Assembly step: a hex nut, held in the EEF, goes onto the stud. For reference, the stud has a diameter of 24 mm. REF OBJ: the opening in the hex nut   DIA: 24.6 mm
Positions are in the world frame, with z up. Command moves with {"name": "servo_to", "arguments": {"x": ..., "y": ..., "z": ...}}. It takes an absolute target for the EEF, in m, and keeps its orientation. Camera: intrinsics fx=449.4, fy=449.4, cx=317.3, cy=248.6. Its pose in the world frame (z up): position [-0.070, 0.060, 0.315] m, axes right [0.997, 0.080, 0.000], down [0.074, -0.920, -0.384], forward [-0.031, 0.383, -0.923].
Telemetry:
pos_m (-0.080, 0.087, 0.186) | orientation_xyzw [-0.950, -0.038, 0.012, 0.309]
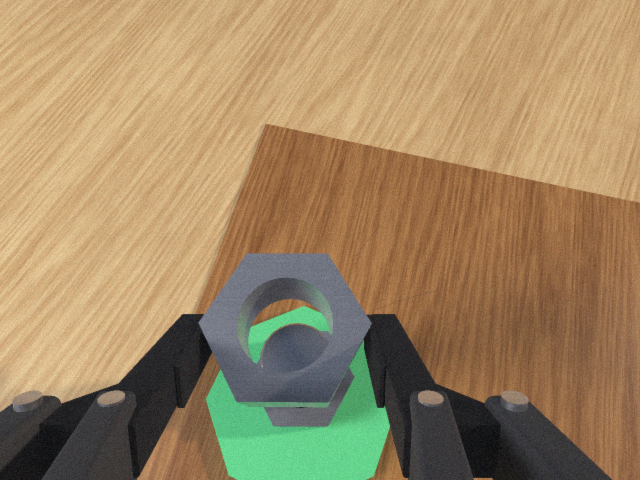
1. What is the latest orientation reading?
[-0.950, -0.038, 0.012, 0.309]
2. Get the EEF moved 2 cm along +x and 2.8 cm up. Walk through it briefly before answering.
Now at (-0.080, 0.087, 0.186)
Move by (0.020, 0.000, 0.028)
x: -0.080 + 0.020 = -0.060
y: 0.087 + 0.000 = 0.087
z: 0.186 + 0.028 = 0.214
So: {"name": "servo_to", "arguments": {"x": -0.060, "y": 0.087, "z": 0.214}}
